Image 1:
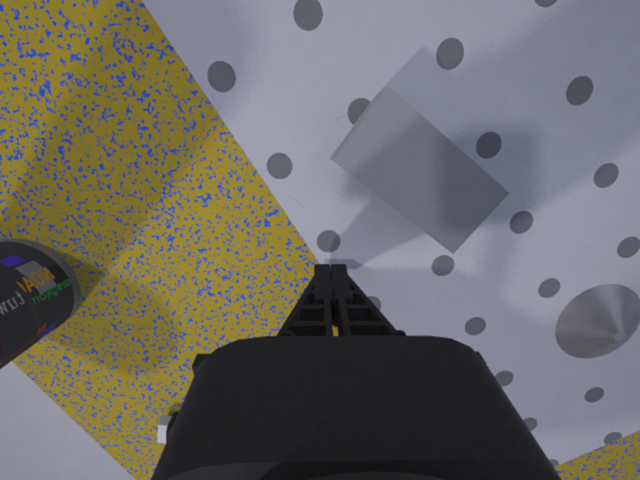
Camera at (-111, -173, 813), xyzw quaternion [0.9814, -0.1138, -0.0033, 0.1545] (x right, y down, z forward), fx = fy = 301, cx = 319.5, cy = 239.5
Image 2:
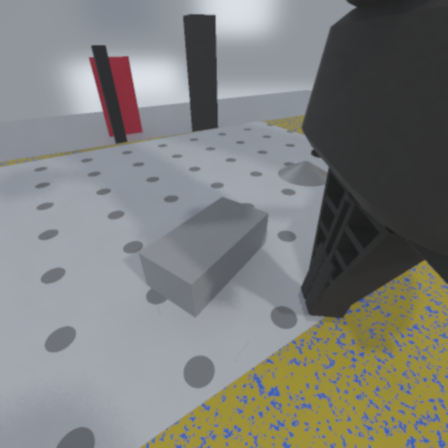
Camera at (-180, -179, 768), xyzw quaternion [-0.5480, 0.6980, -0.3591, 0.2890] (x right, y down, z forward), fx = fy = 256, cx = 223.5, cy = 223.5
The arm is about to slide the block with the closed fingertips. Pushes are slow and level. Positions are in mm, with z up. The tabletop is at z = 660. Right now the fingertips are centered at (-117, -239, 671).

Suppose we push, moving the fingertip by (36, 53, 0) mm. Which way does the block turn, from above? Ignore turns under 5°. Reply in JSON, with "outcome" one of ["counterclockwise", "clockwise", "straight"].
{"outcome": "clockwise"}

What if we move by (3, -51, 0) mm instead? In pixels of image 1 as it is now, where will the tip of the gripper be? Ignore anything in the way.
(354, 355)

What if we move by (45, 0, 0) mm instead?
(415, 257)
